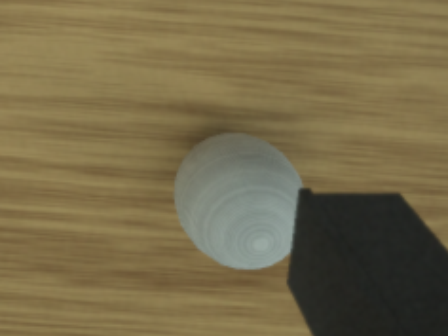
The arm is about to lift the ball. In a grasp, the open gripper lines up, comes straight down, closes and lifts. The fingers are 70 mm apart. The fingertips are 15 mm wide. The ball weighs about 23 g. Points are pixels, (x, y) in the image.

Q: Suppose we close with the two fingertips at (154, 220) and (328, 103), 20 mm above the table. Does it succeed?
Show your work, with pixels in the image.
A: Way in: clear.
The fingers overlap it by 22 mm from their tips.
Width at the pads: 40 mm
Once gripped, the pads press on it about 10° from head-on.
Weight: about 23 g
Center of mass: (238, 198), 10 mm horizontally from the middle of where it's gripped
The pads can hold that.
Answer: Yes.
